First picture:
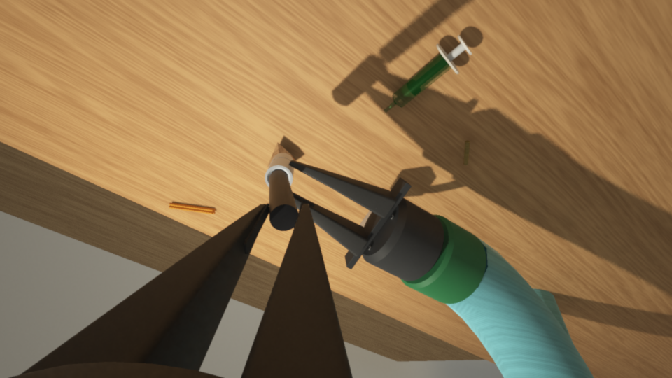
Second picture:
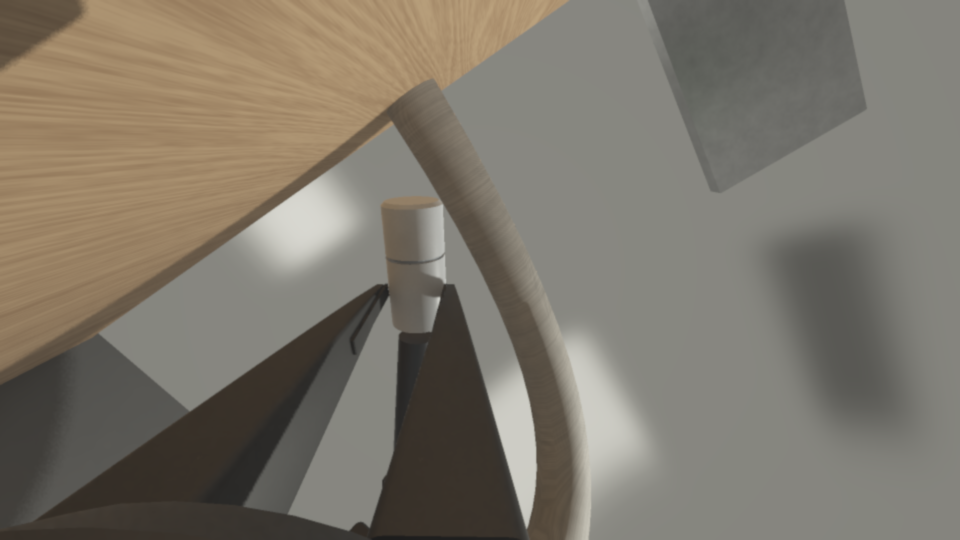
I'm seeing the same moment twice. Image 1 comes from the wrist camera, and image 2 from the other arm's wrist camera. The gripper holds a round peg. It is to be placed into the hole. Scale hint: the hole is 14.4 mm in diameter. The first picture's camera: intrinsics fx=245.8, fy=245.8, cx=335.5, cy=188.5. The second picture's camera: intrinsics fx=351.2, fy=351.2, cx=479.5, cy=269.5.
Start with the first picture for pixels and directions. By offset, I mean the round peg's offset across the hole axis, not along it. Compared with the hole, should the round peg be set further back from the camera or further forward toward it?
Further back
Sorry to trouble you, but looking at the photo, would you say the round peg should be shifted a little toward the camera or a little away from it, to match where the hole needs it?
away
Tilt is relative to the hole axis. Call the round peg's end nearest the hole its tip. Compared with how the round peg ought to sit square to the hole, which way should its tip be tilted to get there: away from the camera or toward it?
Toward it
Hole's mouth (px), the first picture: (278, 178)
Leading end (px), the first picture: (278, 179)
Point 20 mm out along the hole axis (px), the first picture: (276, 187)
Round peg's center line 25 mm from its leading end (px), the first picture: (280, 189)
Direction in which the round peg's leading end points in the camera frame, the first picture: [-0.25, -0.30, 0.92]
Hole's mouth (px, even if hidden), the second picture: (420, 319)
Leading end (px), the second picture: (416, 336)
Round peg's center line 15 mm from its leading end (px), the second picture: (414, 369)
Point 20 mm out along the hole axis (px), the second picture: (423, 362)
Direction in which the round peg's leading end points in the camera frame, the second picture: [0.10, -0.96, -0.26]
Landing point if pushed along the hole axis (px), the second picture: (414, 318)
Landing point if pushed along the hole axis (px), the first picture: (279, 176)
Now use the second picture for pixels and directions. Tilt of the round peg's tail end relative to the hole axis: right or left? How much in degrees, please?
7 degrees left
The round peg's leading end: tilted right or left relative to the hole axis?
Right
